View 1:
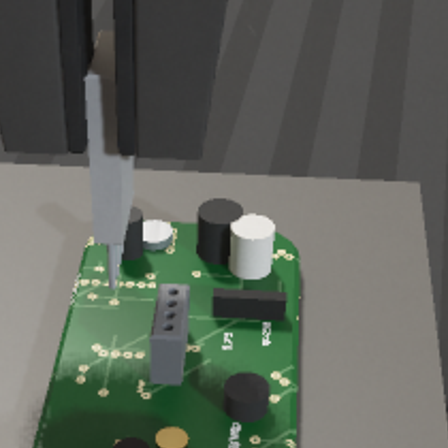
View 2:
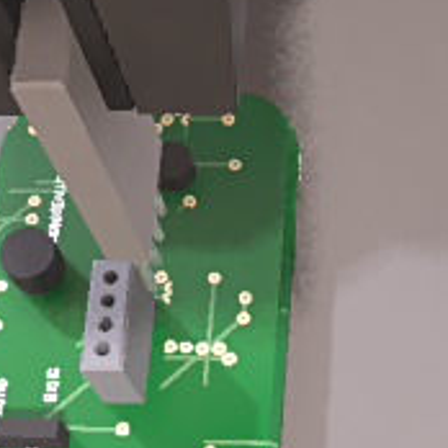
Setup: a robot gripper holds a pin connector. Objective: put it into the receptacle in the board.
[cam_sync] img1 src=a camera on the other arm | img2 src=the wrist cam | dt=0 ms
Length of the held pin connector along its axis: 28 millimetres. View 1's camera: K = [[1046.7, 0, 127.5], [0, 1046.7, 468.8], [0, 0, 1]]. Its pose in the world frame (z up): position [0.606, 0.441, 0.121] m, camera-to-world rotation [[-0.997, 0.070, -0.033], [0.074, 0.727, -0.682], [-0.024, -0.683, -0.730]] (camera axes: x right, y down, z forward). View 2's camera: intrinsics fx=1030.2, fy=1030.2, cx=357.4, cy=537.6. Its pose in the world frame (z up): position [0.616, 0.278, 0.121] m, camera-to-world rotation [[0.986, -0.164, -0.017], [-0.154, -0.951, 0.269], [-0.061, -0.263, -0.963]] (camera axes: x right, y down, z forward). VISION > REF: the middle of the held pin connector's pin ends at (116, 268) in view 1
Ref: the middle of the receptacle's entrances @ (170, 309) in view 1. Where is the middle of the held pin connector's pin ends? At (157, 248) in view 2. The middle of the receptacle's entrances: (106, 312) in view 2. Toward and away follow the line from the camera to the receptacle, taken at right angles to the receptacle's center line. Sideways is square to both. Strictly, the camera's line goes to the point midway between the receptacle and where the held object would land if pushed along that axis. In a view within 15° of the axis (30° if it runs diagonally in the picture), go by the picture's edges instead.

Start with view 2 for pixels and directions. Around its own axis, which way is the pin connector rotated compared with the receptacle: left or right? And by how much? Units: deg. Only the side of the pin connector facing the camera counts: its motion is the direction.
right, 0.4°

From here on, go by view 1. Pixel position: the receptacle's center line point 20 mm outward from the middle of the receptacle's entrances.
(171, 177)

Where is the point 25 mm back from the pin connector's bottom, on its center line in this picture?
(109, 82)

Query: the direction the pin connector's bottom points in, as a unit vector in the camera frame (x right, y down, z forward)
[0.02, 0.69, 0.73]

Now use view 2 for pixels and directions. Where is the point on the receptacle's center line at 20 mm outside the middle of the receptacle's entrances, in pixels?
(31, 191)

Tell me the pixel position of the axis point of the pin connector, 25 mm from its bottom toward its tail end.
(64, 49)

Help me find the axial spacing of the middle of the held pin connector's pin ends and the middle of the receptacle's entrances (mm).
8 mm

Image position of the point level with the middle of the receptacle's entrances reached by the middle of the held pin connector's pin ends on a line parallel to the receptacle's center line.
(177, 291)

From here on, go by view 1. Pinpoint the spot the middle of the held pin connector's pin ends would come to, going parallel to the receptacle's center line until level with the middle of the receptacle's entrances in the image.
(118, 316)
